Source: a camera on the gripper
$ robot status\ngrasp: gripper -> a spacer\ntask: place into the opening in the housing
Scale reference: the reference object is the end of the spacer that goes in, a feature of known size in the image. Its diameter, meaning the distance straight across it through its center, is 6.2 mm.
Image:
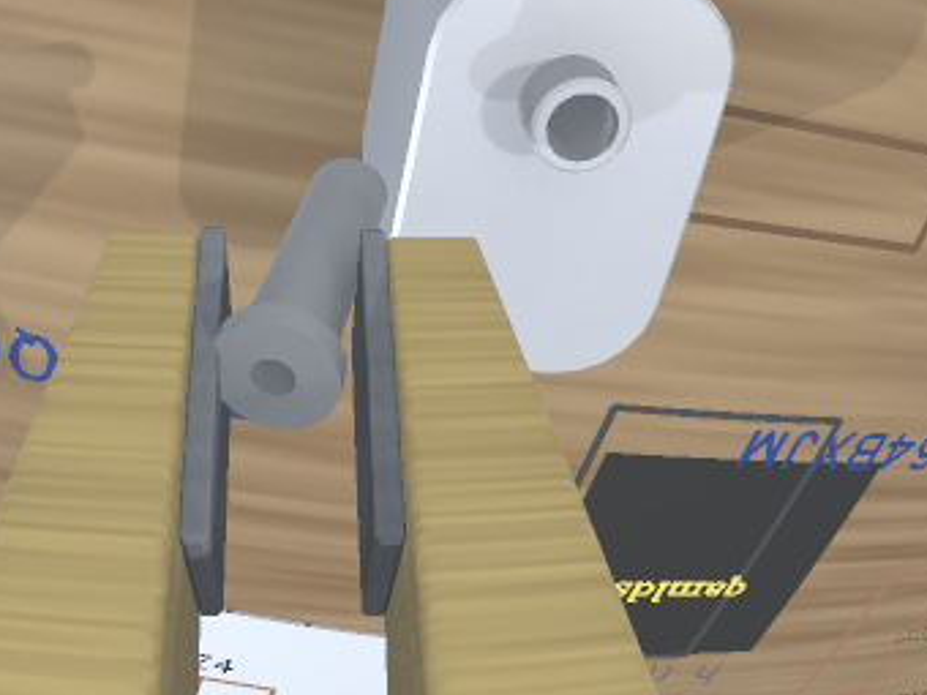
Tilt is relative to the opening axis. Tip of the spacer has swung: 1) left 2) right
2
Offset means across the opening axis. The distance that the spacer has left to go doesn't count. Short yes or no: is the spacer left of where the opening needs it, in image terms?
Yes
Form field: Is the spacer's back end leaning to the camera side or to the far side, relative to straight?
The back end leans 5° to the camera side.
